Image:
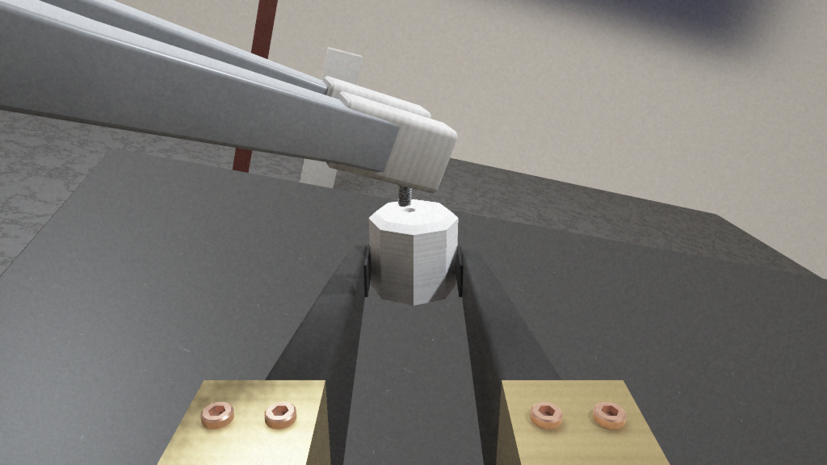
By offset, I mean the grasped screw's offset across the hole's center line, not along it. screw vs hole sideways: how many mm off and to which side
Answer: 1.2 mm, left
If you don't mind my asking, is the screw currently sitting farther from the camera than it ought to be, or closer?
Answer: closer
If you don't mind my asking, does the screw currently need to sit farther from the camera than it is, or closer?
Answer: farther
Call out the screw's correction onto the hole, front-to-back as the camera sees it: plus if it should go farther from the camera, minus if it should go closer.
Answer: +28.3 mm
